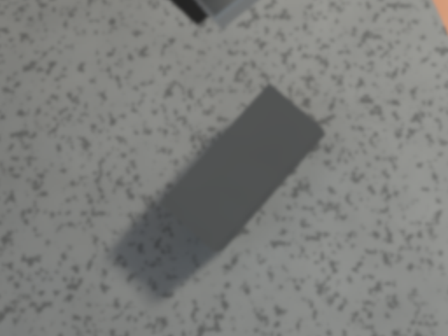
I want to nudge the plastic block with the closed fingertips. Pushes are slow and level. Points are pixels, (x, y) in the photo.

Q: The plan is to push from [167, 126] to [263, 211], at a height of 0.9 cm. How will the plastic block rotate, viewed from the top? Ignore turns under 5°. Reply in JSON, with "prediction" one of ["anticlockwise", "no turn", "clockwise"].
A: {"prediction": "anticlockwise"}
